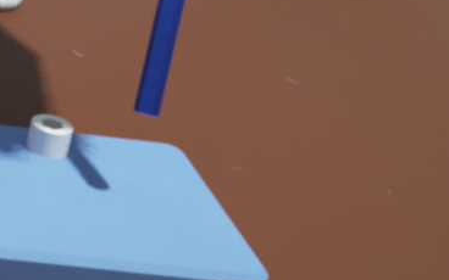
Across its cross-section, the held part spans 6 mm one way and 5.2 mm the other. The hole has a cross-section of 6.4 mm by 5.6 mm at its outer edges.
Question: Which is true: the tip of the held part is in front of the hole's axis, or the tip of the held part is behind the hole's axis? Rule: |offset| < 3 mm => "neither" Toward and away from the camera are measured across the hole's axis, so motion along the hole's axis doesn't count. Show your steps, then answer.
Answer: Bottom at (145,114), hole at (52,124)
Gap along the axis ≈ 15.3 mm
Pushed straight in, it lands at (131,170)
Its miss has a component of 23.2 px toward the viewer
Scale that way ≈ 1.73 px/mm
Offset = 23.2 / 1.73 = 13.4 mm
Answer: In front
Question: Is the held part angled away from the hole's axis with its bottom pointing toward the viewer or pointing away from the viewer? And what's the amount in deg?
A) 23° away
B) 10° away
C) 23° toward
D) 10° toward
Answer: C
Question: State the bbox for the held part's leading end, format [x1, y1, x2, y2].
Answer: [133, 111, 158, 117]
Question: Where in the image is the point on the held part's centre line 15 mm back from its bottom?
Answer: (159,53)
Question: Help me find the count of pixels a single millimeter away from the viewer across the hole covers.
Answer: 1.6
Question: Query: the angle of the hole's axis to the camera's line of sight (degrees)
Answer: 65
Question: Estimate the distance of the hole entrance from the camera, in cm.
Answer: 23.2 cm
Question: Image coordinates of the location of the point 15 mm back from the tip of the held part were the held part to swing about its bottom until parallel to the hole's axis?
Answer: (160,57)
